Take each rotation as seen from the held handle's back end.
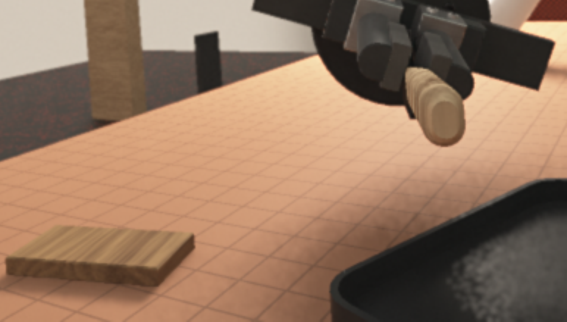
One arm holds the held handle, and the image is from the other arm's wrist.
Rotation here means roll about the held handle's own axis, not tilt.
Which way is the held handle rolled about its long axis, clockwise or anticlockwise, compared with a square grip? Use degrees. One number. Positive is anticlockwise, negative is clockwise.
-19
